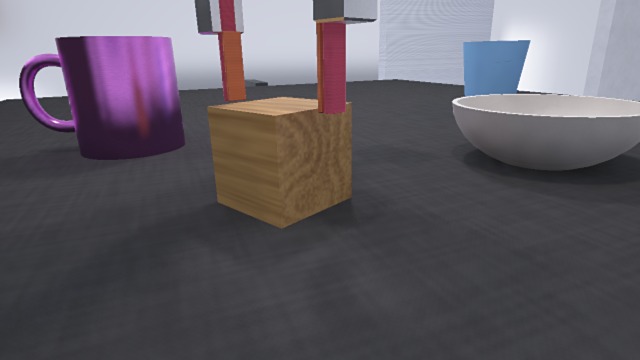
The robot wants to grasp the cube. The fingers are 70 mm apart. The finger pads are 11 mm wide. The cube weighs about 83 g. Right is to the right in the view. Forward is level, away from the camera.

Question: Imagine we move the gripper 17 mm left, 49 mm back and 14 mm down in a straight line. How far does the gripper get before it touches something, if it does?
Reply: About 24 mm
